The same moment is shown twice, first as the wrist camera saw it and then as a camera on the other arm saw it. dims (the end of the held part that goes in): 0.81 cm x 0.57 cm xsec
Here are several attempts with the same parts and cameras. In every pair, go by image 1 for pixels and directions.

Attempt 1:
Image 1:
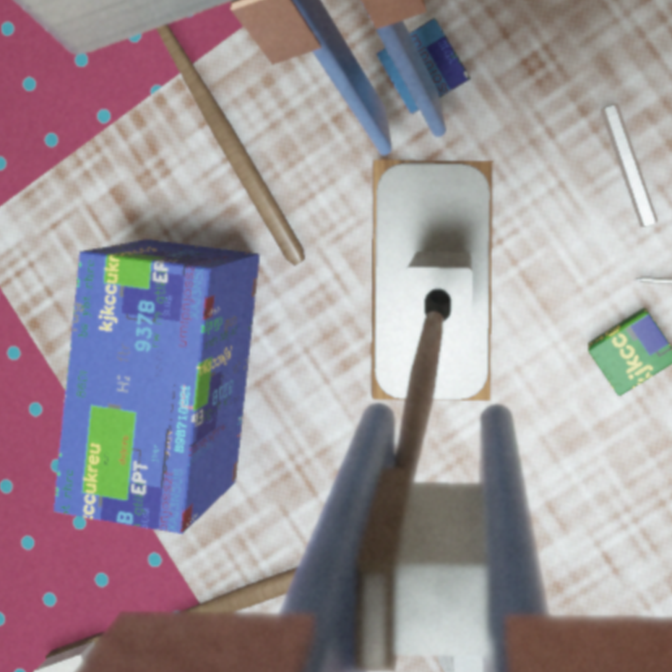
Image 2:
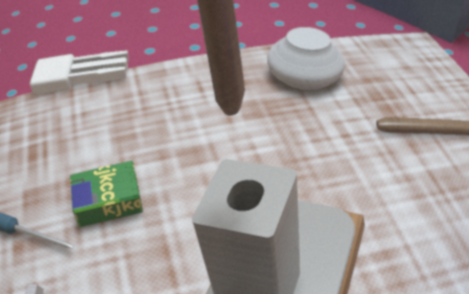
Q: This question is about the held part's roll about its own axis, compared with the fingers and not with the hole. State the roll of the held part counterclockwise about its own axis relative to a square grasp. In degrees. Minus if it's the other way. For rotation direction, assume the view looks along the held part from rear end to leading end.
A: 0.0

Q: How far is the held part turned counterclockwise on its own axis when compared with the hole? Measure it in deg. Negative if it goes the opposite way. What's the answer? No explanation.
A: 0.0

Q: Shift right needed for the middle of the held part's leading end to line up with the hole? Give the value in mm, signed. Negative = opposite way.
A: 0

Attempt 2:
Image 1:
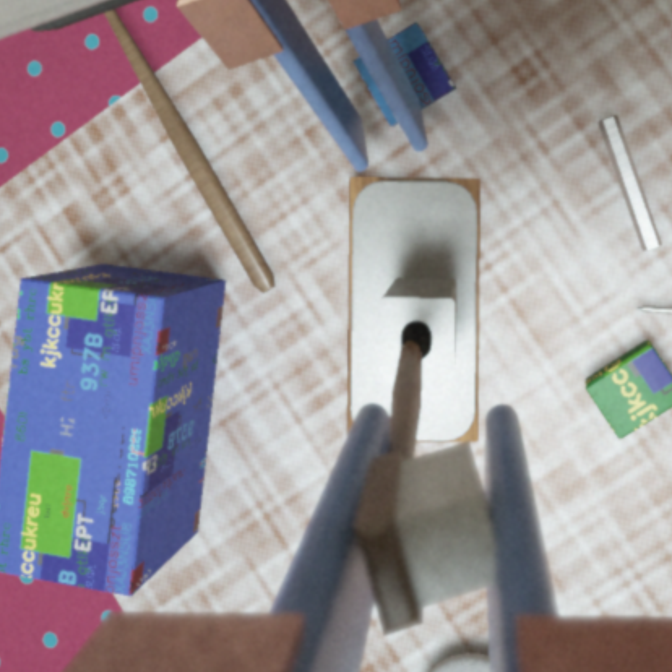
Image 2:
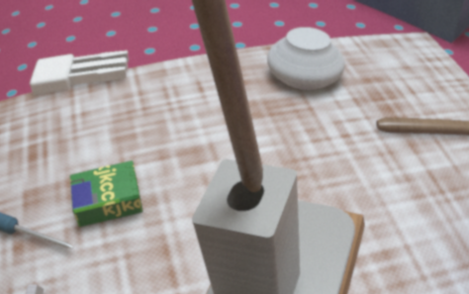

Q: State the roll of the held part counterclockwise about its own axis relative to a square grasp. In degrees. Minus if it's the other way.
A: 16.7

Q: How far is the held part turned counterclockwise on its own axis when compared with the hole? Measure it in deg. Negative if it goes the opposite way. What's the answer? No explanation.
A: 16.6

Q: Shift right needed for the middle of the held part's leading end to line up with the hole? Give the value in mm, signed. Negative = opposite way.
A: 1

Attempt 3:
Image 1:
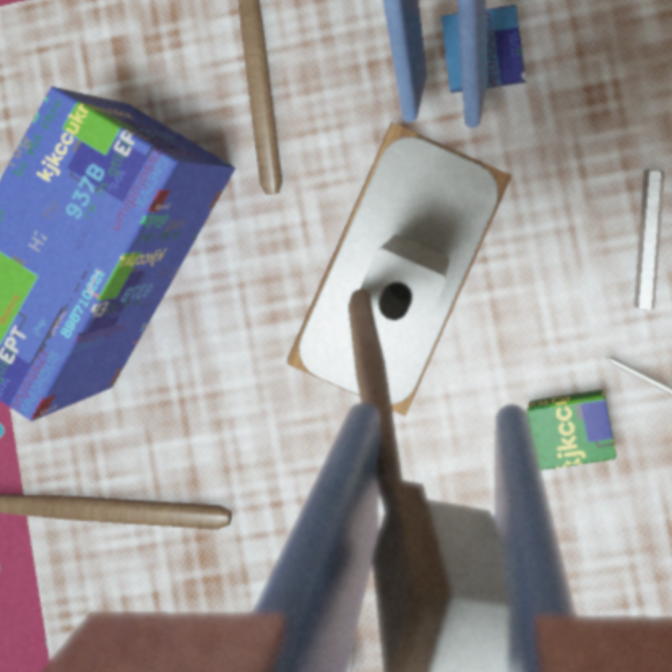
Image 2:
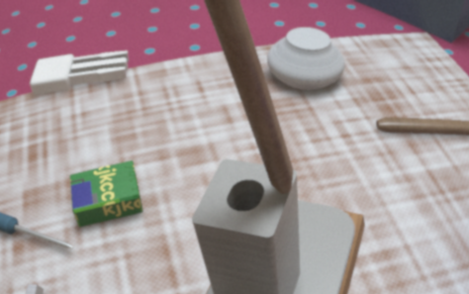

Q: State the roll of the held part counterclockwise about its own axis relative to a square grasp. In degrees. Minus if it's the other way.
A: -14.8

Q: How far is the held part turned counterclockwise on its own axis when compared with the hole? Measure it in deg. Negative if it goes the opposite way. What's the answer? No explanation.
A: 8.9

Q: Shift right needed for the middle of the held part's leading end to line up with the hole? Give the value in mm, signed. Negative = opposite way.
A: 10
